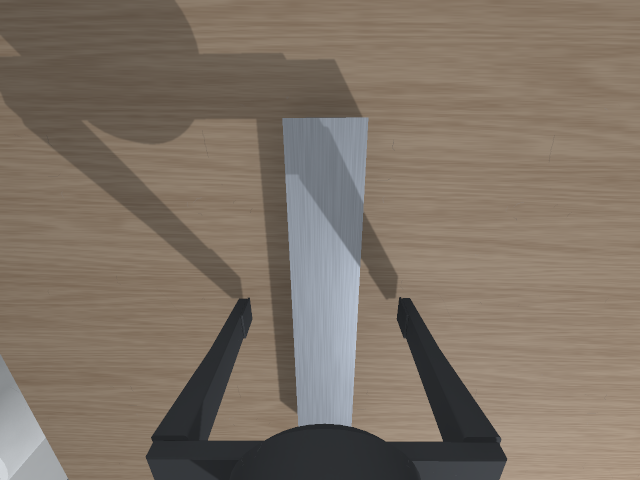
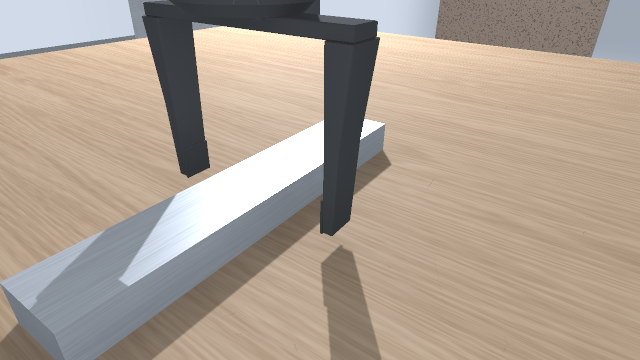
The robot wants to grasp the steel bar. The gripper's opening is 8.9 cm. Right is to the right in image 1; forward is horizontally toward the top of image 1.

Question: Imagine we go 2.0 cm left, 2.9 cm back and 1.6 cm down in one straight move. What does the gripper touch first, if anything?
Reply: The table
